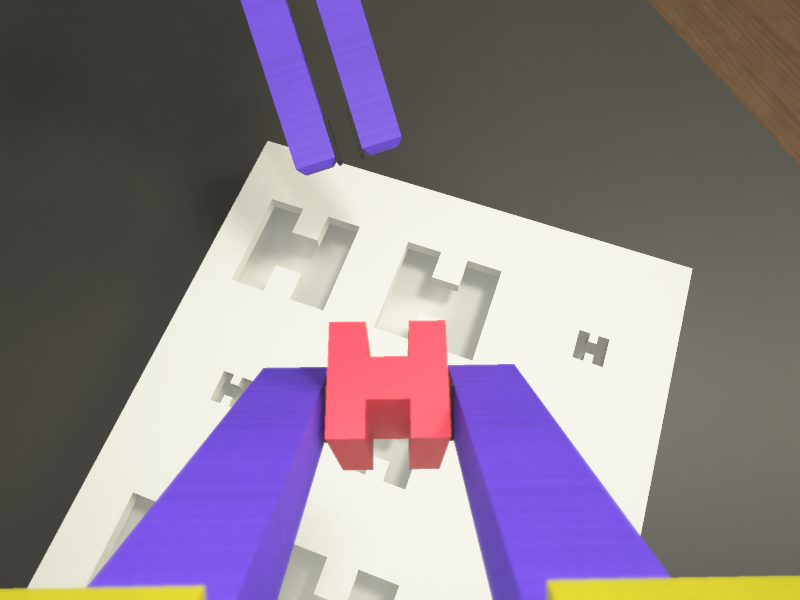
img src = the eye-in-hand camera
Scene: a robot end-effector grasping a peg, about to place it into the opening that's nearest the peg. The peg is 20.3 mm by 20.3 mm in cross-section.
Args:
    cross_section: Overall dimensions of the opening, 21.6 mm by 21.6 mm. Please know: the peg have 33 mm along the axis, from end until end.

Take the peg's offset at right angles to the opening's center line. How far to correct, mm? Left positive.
3 mm
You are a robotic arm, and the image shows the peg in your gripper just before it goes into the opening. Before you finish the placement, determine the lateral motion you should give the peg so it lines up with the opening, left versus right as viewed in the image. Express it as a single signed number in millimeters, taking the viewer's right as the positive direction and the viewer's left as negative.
-3 mm
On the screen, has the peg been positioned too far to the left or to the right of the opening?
It has been positioned too far to the right.
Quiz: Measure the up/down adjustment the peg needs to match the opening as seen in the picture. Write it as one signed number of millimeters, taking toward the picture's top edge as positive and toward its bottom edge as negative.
+7 mm
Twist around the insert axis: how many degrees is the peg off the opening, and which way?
21°, counterclockwise
